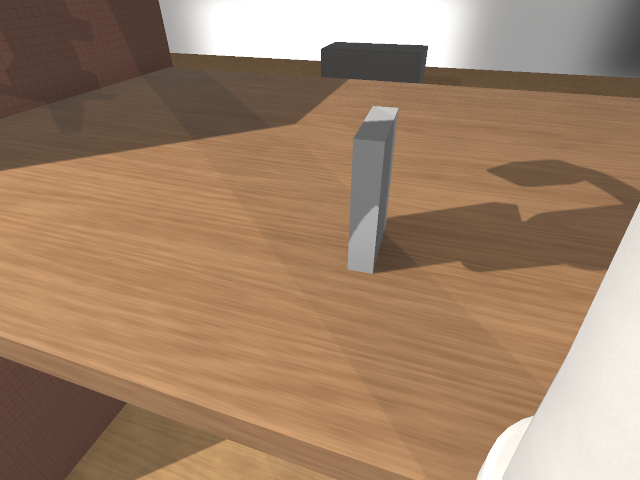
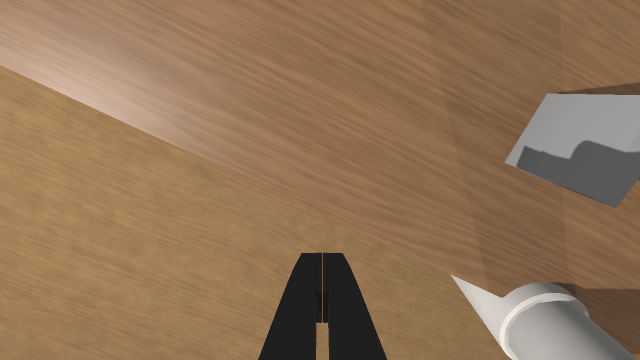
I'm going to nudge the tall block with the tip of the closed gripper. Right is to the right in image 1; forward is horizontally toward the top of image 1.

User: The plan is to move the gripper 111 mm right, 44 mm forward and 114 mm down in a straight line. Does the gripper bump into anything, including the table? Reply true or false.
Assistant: false
